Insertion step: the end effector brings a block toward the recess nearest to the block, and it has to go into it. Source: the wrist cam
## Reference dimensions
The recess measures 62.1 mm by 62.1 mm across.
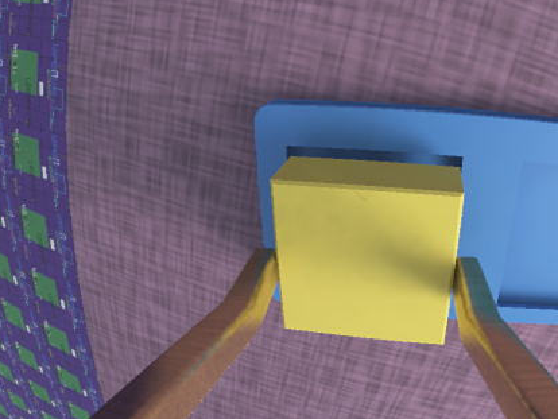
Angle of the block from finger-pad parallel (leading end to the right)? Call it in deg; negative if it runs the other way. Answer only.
+4

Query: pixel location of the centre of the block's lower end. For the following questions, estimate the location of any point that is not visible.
(372, 235)

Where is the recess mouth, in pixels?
(370, 229)

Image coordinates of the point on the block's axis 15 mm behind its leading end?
(366, 256)

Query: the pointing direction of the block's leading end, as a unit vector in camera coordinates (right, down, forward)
[0.12, -0.43, 0.90]

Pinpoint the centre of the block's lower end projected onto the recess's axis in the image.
(368, 237)

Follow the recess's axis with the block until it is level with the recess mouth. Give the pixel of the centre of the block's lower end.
(374, 228)
